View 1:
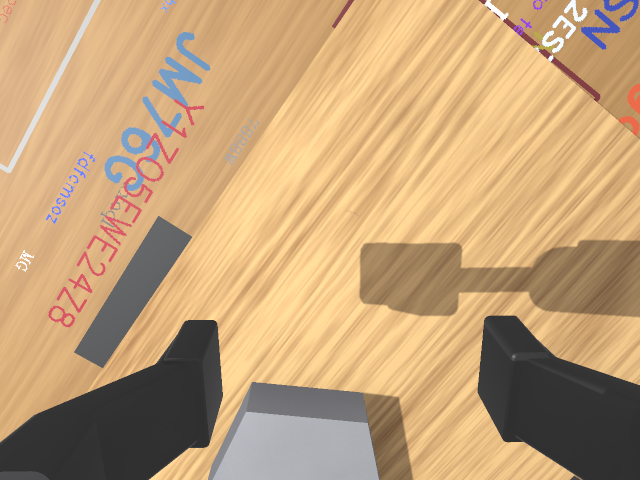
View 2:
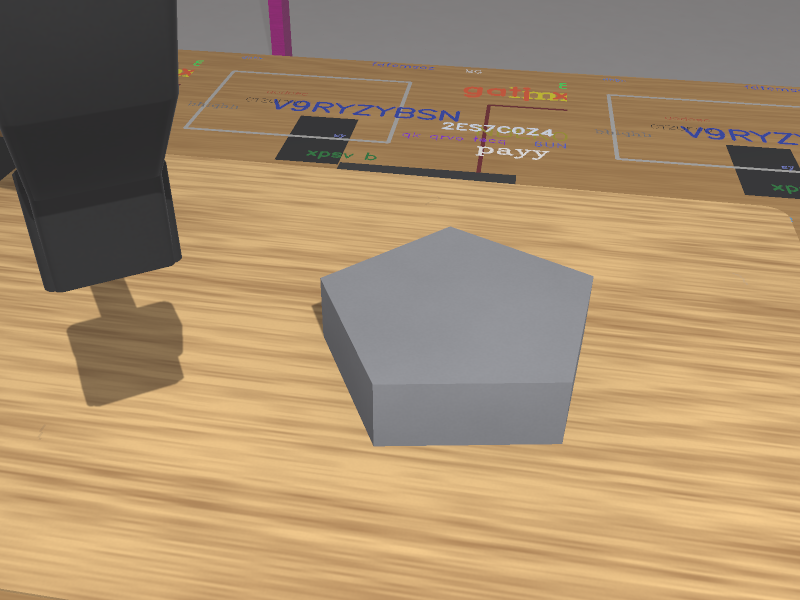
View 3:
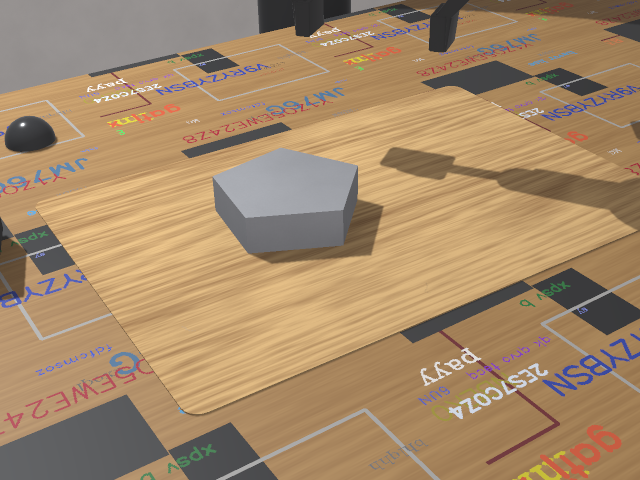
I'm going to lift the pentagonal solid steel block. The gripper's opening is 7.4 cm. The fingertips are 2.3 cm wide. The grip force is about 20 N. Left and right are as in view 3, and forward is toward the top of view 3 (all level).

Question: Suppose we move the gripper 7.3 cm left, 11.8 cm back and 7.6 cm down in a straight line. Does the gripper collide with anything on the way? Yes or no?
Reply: Yes
